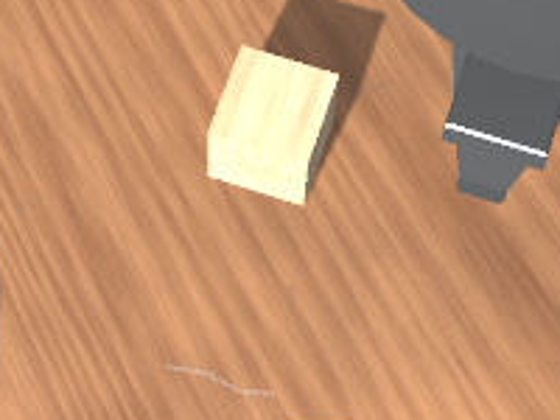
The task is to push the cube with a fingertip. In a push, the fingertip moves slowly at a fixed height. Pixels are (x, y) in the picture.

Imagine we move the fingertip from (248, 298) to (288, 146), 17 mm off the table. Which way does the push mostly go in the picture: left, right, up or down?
up

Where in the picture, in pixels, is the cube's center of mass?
(272, 126)

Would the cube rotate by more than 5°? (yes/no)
yes
